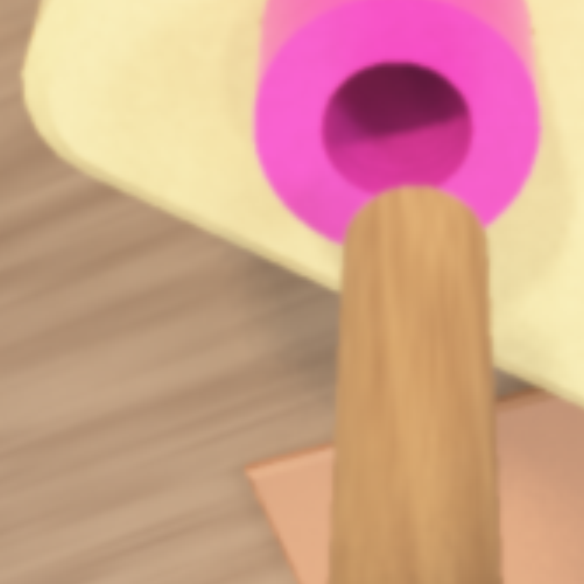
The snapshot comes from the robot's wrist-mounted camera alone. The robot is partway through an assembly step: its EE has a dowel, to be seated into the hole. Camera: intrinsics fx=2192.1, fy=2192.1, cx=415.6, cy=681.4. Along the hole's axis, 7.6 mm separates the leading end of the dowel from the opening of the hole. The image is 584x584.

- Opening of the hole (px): (397, 131)
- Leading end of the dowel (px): (415, 250)
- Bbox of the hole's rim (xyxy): [321, 61, 472, 197]
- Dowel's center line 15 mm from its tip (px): (415, 429)
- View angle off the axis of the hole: 29°
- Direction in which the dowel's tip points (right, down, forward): [0.00, -0.69, 0.73]
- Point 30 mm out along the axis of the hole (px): (399, 485)
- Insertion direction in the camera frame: [-0.01, -0.68, 0.73]
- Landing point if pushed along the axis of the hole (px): (414, 173)
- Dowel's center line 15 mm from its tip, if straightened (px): (418, 428)

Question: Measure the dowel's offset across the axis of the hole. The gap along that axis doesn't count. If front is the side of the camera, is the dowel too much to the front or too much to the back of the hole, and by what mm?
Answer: Too much to the back, 2.5 mm.

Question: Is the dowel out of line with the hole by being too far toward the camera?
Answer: No

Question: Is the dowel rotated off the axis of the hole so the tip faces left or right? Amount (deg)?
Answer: Right, 1°

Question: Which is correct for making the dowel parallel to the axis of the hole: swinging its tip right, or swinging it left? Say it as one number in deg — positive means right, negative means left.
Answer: -1

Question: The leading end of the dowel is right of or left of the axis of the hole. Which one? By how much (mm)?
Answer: Right, 0.9 mm

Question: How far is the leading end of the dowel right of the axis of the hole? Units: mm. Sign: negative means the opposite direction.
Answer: 0.9
